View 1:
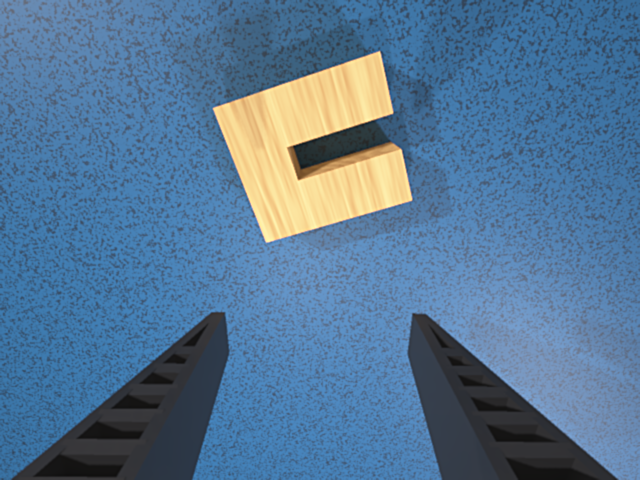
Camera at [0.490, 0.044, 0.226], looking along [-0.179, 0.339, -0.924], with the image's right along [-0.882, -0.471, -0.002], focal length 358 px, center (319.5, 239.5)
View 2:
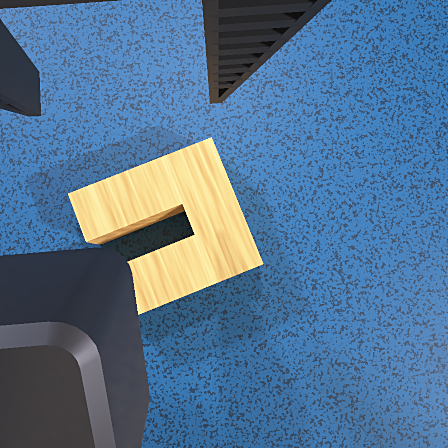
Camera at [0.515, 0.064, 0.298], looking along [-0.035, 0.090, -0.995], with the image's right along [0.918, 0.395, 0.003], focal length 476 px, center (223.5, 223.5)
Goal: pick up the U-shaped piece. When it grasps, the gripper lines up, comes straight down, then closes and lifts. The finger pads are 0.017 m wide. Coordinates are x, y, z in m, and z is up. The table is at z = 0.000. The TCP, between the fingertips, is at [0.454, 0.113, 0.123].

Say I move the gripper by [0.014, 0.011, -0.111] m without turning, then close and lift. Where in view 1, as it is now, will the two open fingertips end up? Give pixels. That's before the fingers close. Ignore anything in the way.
[242, 228] and [341, 229]

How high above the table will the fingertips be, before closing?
0.012 m

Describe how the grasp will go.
It slips out as the fingers close.
